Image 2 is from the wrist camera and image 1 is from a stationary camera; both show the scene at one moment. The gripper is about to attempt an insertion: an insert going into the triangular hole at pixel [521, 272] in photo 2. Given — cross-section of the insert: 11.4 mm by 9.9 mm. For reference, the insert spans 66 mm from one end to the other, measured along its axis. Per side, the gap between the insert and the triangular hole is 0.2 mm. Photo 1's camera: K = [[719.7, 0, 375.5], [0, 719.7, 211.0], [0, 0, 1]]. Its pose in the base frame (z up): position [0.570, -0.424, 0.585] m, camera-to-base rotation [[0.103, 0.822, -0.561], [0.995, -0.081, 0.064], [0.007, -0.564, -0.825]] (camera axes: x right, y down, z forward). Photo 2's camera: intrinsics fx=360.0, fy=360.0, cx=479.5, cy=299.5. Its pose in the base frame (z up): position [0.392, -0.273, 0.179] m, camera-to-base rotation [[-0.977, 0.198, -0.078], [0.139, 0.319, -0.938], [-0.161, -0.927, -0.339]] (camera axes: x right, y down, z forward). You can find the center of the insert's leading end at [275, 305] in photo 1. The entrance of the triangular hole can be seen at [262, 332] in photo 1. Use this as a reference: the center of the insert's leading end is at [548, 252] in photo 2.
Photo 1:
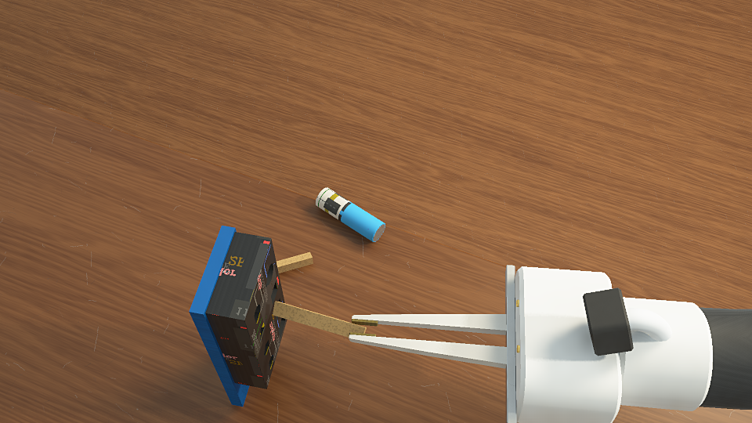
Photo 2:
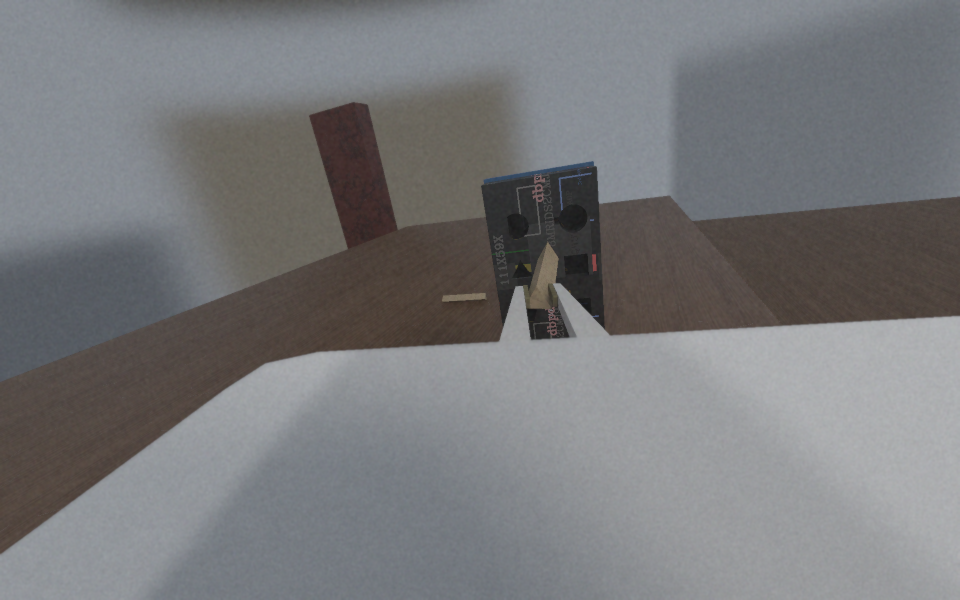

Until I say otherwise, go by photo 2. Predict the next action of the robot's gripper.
Tilt the insert's rear end 4.8° right and 3.4° toward the camera, pivoting on its tip. Roll it 3.5° counterclockwise, as seen from its rear end. Shift the insert 14.7 mm left and 13.7 mm away from the camera. Then guide it straight in.
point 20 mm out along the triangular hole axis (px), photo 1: [289, 337]
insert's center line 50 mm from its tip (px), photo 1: [343, 325]
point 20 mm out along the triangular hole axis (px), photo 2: [519, 282]
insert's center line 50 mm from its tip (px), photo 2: [540, 286]
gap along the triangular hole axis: 6.3 mm
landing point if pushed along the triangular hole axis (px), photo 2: [547, 250]
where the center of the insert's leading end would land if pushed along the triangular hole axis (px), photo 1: [266, 304]
